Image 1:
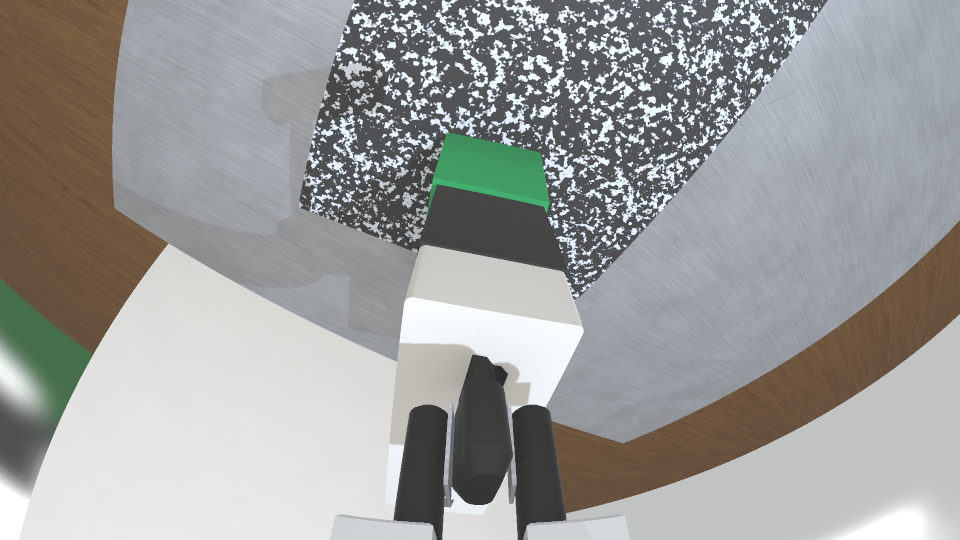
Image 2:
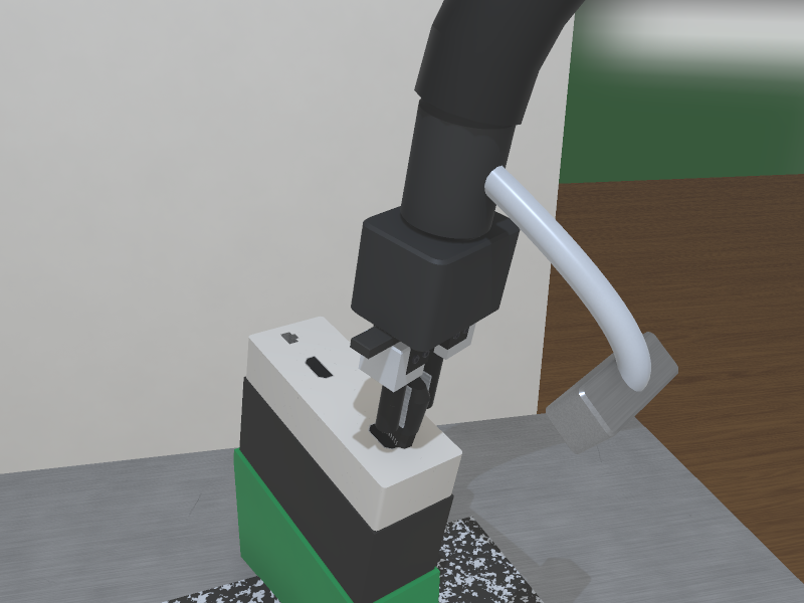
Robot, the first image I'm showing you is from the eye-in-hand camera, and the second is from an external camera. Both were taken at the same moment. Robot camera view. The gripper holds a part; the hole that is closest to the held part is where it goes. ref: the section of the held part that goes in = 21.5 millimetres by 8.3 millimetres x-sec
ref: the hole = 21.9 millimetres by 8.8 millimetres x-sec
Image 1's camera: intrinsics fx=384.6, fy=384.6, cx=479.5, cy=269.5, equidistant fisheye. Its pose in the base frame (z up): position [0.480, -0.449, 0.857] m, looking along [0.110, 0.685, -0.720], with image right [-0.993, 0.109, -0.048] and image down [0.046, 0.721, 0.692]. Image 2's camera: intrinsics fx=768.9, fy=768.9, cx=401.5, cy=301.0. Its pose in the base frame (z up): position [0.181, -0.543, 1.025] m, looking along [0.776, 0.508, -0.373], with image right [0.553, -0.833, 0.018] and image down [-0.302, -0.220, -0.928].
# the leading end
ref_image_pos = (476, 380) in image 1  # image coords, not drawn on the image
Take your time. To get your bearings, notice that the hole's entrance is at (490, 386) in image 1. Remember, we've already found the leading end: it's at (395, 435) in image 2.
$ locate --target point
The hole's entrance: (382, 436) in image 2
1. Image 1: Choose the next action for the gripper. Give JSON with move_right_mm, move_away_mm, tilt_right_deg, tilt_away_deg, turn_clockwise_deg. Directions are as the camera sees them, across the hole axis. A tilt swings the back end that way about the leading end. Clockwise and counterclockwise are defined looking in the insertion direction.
{"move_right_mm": 4.9, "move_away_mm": 5.2, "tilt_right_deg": -2, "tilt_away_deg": 8, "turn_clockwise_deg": -2}
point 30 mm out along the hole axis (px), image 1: (492, 457)
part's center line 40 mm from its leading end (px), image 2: (412, 386)
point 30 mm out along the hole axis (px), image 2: (390, 395)
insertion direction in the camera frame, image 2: [-0.15, 0.84, 0.53]
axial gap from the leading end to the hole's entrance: 1.6 mm
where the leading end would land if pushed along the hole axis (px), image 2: (394, 437)
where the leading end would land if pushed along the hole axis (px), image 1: (476, 376)
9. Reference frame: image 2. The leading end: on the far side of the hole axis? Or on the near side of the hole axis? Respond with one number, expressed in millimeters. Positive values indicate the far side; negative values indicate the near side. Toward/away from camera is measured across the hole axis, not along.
+1.3
